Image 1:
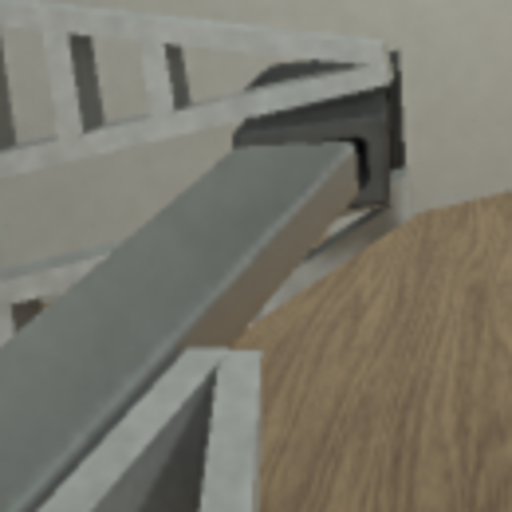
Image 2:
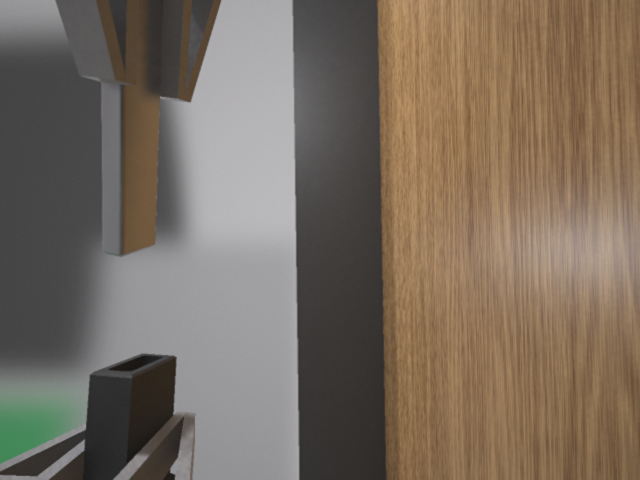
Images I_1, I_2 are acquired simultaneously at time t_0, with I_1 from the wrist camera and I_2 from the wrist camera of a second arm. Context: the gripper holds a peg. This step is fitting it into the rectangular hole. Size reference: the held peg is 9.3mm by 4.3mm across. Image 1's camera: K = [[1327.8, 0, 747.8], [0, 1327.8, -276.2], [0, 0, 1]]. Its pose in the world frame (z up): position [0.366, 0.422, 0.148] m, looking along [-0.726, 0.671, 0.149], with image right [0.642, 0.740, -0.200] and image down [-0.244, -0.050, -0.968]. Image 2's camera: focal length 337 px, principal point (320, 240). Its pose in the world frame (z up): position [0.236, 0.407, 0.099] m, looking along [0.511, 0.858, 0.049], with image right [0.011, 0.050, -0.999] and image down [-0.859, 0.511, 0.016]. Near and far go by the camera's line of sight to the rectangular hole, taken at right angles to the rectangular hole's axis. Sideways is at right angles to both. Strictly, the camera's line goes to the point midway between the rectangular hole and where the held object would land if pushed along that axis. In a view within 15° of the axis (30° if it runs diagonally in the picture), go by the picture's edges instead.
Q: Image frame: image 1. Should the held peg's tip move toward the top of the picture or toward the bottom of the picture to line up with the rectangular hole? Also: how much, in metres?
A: 0.0031 m down

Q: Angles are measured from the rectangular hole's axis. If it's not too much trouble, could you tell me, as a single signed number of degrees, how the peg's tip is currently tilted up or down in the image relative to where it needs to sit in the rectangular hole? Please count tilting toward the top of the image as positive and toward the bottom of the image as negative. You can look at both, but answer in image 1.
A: +11°

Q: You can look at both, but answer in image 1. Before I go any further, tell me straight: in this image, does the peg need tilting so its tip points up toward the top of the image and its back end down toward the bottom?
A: No

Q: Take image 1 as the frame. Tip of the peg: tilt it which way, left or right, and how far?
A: 16° to the left

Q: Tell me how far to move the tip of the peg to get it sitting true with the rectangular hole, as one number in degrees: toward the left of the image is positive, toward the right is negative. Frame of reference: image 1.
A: 16°
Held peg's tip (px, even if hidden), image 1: (295, 171)
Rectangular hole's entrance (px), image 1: (311, 169)
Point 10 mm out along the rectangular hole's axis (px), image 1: (303, 189)
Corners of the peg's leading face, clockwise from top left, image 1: (238, 152), (350, 146), (353, 190), (241, 195)
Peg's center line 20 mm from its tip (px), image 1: (170, 297)
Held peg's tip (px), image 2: (130, 249)
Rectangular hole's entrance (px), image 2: (137, 362)
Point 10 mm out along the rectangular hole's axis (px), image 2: (141, 307)
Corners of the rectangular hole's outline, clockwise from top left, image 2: (105, 370), (143, 355), (165, 356), (130, 372)
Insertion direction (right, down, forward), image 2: [-0.03, 1.00, -0.07]
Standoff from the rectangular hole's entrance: 0.0205 m
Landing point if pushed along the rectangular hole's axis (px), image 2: (123, 361)
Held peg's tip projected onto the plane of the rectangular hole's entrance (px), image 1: (312, 133)

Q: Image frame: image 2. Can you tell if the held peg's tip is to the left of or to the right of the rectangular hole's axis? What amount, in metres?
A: 0.0023 m left

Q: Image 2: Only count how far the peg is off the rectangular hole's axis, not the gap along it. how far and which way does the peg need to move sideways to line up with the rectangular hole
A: 2.3 mm right
